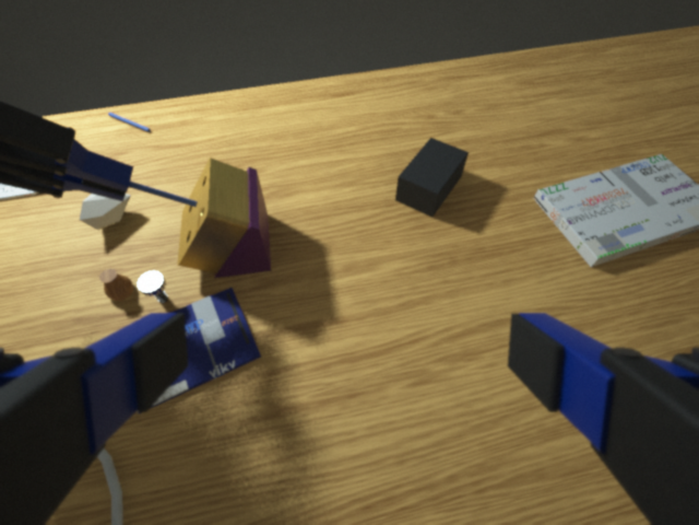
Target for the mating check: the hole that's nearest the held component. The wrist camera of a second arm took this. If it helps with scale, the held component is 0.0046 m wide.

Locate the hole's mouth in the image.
(202, 211)

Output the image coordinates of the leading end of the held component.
(196, 204)

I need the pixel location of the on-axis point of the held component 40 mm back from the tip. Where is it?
(137, 186)

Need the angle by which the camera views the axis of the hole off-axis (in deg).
78°

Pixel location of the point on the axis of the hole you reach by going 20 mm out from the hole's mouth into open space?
(174, 203)

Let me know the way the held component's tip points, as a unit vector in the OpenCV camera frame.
[0.81, 0.22, 0.54]

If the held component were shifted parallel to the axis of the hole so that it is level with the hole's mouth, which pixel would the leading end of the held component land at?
(201, 205)

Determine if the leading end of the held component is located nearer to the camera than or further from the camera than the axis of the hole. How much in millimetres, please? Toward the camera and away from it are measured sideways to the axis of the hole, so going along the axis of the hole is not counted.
Can't tell exactly from this view: somewhere between 5 mm nearer and 10 mm further. I'd look again from closer, or from another side.

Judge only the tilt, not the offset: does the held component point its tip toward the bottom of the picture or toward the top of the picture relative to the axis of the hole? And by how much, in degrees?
0°

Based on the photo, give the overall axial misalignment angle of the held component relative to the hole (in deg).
0°
